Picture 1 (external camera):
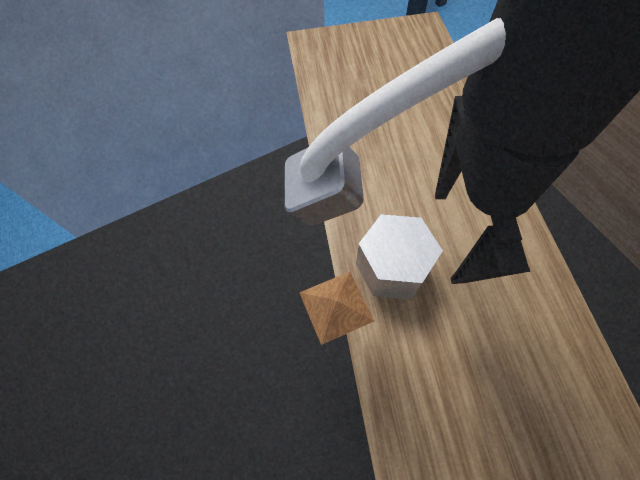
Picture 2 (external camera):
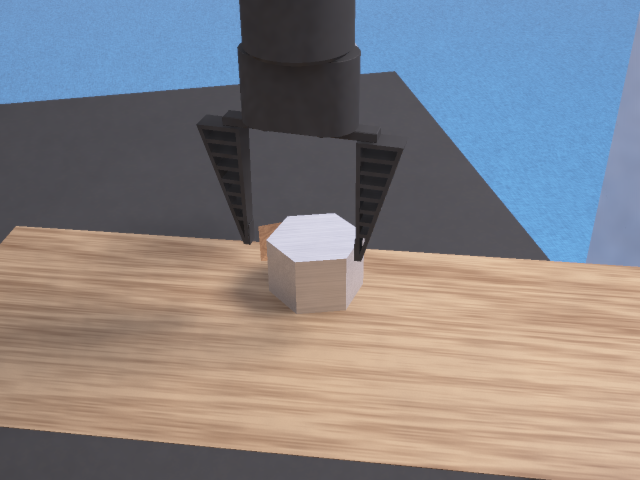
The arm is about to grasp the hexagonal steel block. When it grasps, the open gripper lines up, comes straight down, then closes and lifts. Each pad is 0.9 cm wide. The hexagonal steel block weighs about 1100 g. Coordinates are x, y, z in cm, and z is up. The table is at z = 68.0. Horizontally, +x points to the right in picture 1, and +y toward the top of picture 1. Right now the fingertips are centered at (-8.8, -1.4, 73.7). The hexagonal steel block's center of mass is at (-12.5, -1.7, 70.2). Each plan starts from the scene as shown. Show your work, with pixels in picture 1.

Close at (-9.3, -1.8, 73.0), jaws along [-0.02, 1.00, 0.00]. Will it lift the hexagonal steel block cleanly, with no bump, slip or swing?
Open fingertips: (434, 207) and (448, 285)
Their height above the table: 5.0 cm
Way in: clear.
Between the pads: nothing. They close 0.6 cm short of it.
Answer: No

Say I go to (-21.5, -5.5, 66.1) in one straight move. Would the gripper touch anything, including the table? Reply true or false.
Path of the gripper's tip: (447, 236) to (297, 312)
Height above the table: 5.7 cm to -1.9 cm
After 3.3 cm, a finger hits the hexagonal steel block at (402, 216).
Answer: true

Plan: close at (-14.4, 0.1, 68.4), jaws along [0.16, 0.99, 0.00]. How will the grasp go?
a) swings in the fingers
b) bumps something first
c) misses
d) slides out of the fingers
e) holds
Open fingertips: (368, 283) and (375, 216)
Their height above the table: 0.4 cm
Way in: a finger hits the hexagonal steel block at (377, 267).
Answer: b

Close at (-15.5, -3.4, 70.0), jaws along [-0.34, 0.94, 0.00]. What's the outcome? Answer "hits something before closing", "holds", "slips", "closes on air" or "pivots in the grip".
Open fingertips: (348, 242) and (379, 313)
Their height above the table: 2.0 cm
Way in: clear.
The fingers overlap it by 2.4 cm from their tips.
They meet a corner or a slope.
That's too steep for friction to hold.
Answer: slips

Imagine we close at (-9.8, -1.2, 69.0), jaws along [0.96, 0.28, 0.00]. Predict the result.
Open fingertips: (387, 267) and (458, 247)
Their height above the table: 1.0 cm
Way in: a finger hits the hexagonal steel block at (390, 248).
Answer: A finger hits the hexagonal steel block on the way in.

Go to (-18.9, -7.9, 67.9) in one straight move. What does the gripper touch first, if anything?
Path of the gripper's tip: (447, 236) to (325, 333)
Height above the table: 5.7 cm to -0.1 cm
After 3.0 cm, a finger hits the hexagonal steel block at (417, 221).
Answer: The hexagonal steel block
